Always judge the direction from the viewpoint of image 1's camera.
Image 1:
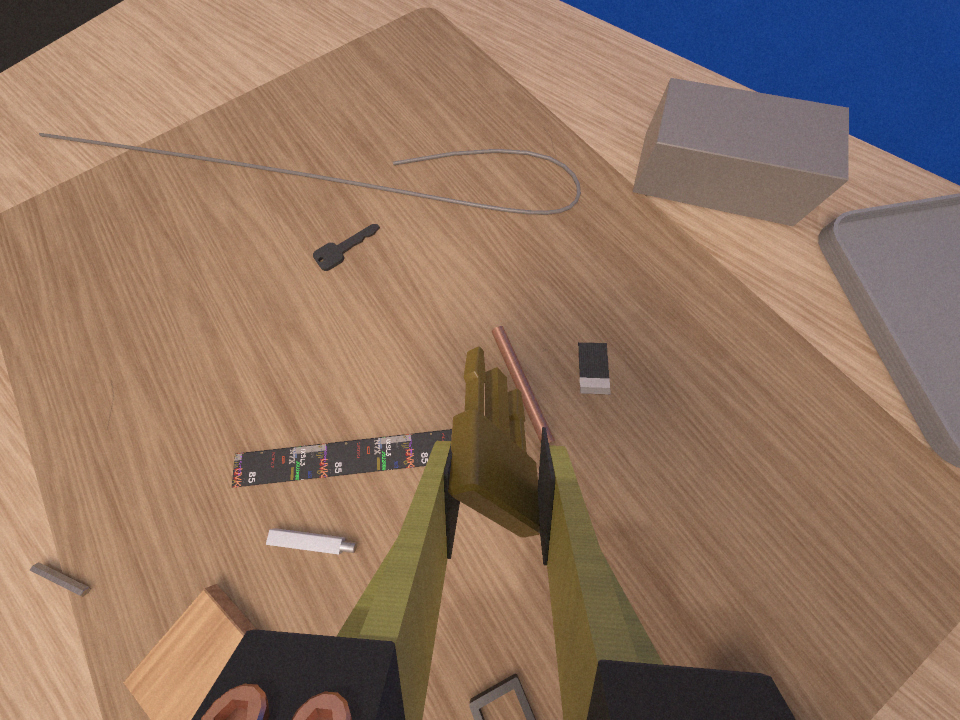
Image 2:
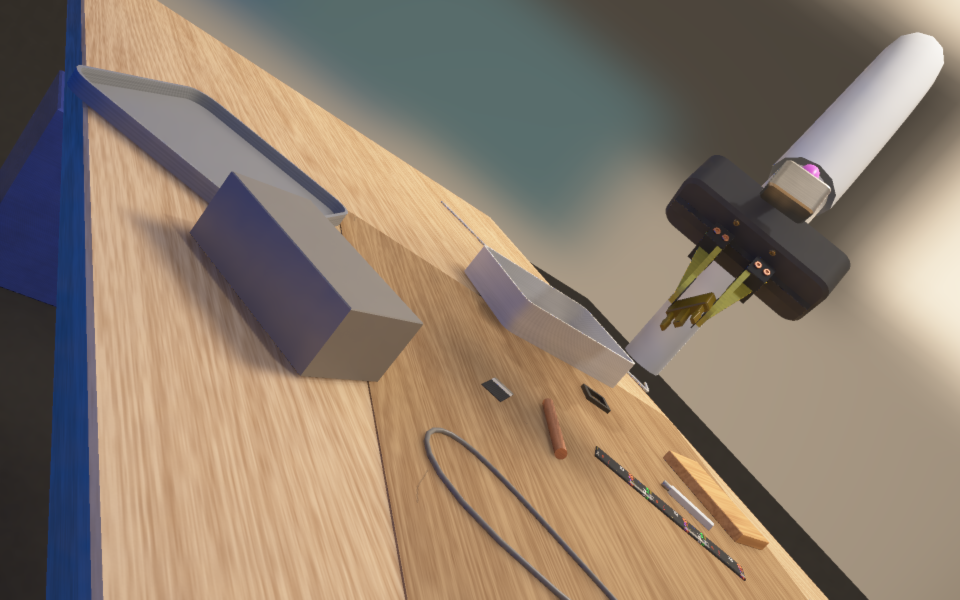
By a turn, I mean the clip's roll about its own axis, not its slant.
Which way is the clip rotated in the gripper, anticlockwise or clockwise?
Anticlockwise

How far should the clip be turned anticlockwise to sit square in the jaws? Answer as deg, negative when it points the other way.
-32
